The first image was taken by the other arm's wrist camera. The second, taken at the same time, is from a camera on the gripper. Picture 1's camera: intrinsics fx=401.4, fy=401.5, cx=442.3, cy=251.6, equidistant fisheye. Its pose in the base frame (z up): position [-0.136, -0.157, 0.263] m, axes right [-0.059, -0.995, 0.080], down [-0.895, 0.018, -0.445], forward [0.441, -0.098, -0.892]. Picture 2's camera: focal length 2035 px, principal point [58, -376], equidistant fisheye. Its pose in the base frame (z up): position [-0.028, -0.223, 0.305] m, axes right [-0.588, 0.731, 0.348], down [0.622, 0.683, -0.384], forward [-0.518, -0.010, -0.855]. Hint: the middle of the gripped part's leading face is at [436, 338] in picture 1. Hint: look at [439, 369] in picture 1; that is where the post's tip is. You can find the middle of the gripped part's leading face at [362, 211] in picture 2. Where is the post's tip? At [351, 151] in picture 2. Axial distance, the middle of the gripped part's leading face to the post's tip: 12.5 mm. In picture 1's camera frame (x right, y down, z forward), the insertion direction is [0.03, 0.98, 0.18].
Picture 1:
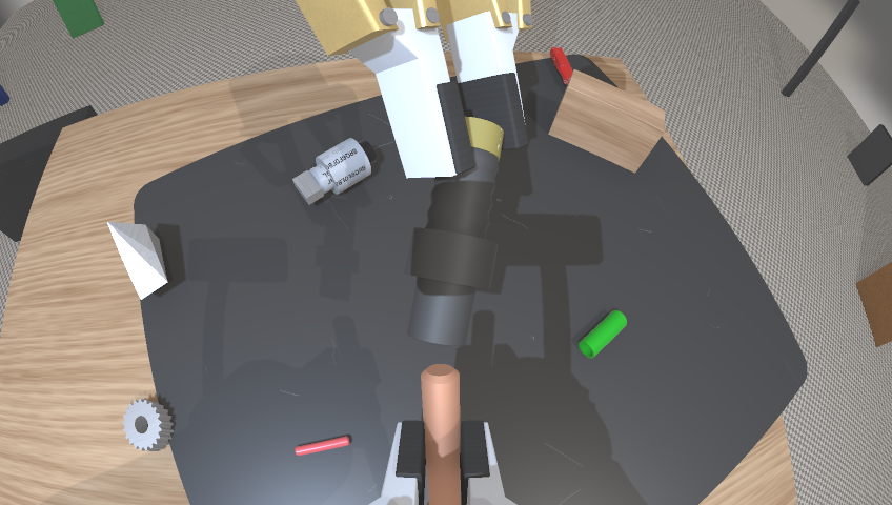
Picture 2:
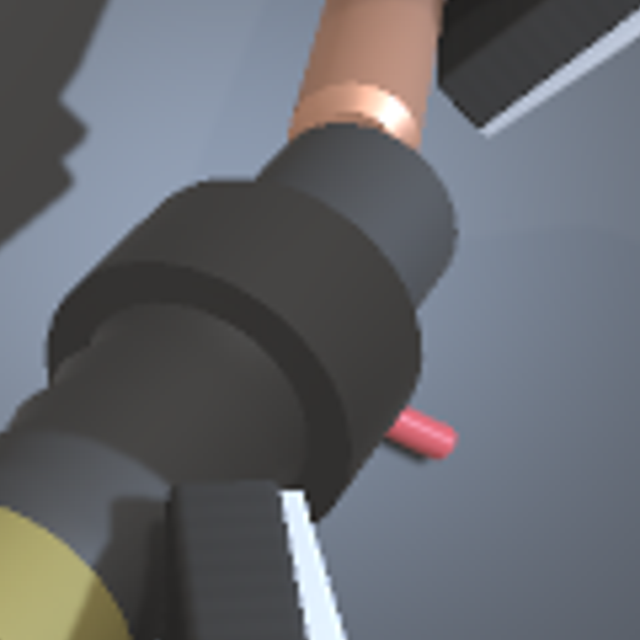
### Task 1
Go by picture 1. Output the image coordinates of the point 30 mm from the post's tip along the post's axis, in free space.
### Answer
[437, 283]

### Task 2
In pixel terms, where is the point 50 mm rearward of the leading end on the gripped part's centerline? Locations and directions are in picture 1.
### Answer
[464, 184]

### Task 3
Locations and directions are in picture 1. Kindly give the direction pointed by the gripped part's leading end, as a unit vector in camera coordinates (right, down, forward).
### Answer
[-0.18, 0.98, -0.04]

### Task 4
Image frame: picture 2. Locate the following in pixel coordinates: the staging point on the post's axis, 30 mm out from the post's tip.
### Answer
[307, 331]

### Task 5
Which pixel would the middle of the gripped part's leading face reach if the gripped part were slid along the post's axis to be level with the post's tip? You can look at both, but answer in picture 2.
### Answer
[377, 142]

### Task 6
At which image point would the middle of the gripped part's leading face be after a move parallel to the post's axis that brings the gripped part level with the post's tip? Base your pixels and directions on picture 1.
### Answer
[437, 373]

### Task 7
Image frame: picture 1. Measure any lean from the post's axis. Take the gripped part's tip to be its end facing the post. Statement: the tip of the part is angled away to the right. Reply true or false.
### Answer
false

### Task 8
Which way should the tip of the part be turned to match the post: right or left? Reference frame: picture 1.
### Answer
Right

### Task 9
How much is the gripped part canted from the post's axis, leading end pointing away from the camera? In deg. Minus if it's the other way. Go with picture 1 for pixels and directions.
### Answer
-12

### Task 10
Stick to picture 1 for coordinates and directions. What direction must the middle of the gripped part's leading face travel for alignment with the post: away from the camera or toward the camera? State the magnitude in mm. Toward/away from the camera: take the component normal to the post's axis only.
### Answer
away, 3 mm

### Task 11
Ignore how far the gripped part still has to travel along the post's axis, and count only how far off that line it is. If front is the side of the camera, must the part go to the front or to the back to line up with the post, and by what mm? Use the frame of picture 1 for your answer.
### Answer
To the back, 3 mm.
